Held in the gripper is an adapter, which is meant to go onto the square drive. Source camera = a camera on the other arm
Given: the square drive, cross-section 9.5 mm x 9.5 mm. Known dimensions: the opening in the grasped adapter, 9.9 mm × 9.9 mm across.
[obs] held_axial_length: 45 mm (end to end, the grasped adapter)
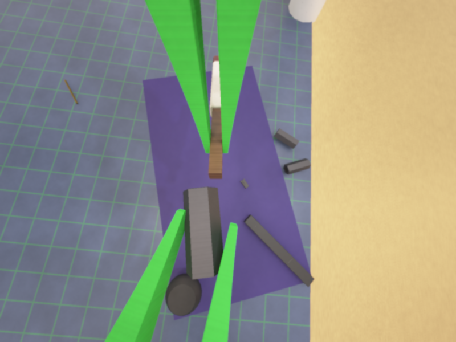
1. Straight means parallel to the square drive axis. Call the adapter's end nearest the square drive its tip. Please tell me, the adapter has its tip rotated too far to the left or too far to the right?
Too far to the left.
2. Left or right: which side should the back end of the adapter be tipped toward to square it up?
Left
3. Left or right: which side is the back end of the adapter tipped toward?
Right
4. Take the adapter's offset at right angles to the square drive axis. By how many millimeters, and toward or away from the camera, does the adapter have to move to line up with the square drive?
10.3 mm away from the camera.
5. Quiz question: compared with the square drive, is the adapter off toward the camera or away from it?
Toward it
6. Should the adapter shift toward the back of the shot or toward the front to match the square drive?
Toward the back
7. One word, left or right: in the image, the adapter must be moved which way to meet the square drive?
right
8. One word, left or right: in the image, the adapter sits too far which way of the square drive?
left
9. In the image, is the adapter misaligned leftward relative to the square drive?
Yes
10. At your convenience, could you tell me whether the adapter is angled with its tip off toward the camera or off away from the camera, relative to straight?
Toward
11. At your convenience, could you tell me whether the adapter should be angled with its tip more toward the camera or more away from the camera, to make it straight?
Away
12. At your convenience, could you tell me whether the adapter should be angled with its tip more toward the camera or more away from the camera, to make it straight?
Away
